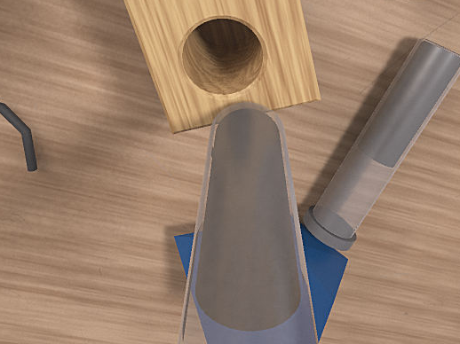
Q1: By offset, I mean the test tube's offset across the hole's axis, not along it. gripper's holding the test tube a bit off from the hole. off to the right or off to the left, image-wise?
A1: to the right
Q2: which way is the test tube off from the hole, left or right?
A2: right
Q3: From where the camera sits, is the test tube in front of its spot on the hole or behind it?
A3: behind
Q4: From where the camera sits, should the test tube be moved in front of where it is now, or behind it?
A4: in front
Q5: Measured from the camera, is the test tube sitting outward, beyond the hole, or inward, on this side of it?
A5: Outward
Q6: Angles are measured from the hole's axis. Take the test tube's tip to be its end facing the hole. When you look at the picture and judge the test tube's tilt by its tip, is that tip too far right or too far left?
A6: The tip is too far right.
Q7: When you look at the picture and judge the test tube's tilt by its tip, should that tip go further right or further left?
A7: The tip should go further left.
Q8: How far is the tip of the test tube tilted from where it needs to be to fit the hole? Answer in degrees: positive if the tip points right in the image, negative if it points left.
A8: +2°
